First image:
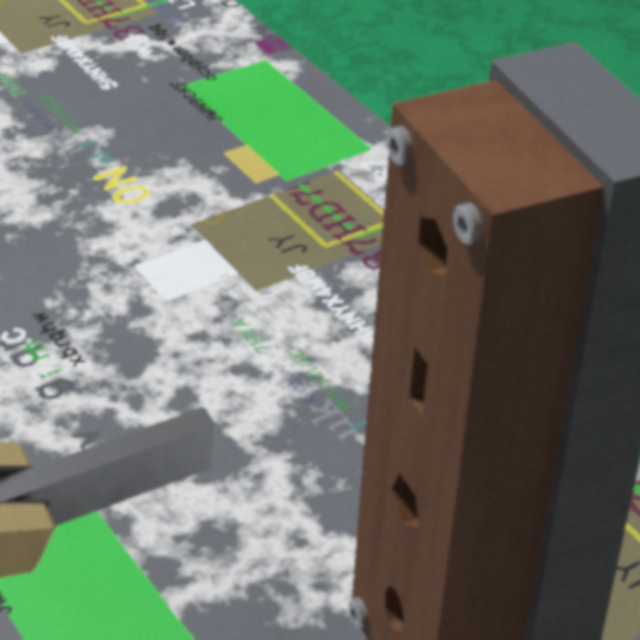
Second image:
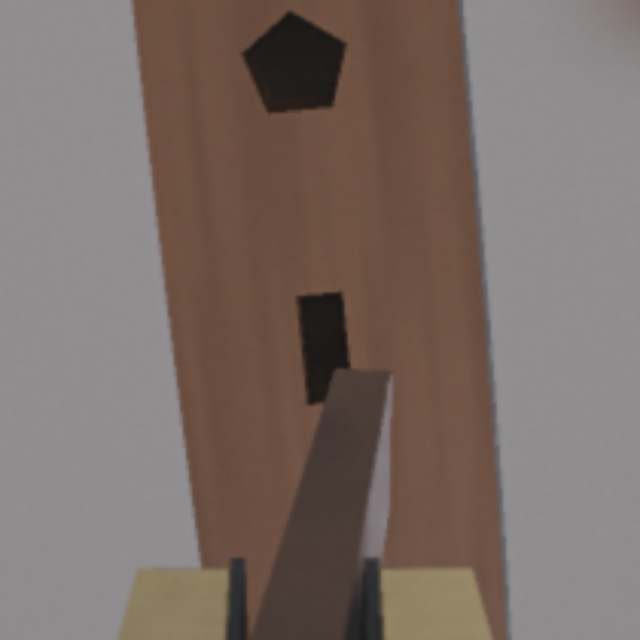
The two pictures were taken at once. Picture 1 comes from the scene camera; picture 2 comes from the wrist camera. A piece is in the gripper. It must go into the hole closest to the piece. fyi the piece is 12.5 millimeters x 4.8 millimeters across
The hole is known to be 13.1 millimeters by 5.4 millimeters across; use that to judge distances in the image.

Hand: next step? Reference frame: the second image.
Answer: Tilt the piece's tail end 5 degrees to the right, pivoting on its leading end. Twist it 6 degrees anticlockwise, as seen from its tail end. Move the piece 3.2 mm to the left and 3.1 mm toward the bottom of the picture. Then push it straight in.
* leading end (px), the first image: (209, 436)
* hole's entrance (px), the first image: (418, 381)
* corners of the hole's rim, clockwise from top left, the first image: (414, 346), (427, 364), (422, 415), (409, 397)
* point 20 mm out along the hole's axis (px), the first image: (323, 408)
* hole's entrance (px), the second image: (324, 348)
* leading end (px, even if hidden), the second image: (363, 437)
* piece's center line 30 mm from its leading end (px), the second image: (332, 580)
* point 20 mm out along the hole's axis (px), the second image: (325, 399)
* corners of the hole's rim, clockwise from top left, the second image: (295, 295), (342, 291), (353, 400), (307, 405)
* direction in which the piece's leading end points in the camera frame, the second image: [0.11, -0.15, 0.98]
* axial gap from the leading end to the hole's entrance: 41.6 mm
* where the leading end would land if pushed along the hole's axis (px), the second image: (353, 322)
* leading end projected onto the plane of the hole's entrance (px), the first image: (408, 380)
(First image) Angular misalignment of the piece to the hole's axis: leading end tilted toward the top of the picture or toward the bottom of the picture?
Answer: up
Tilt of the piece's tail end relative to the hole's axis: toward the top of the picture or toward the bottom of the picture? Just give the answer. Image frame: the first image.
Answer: down
